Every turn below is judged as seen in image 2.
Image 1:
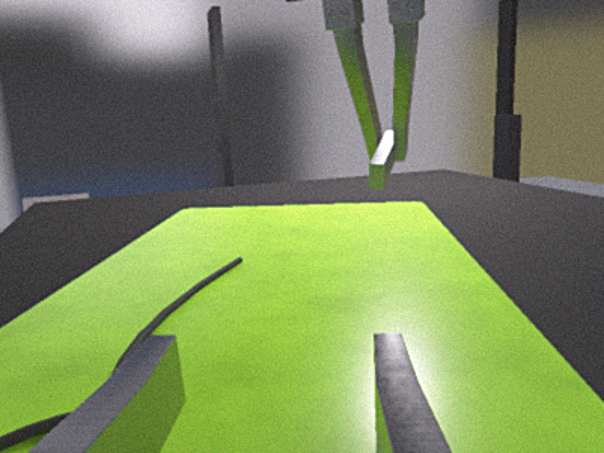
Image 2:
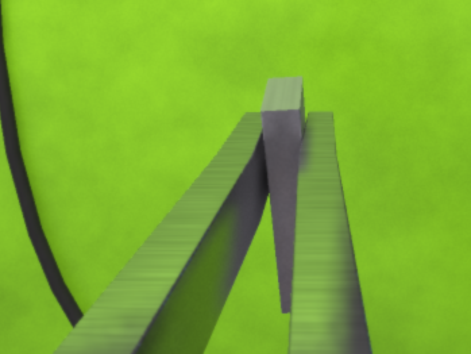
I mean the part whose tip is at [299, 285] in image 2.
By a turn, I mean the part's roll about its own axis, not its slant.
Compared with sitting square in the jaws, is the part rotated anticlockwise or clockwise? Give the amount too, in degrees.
Anticlockwise, 6°
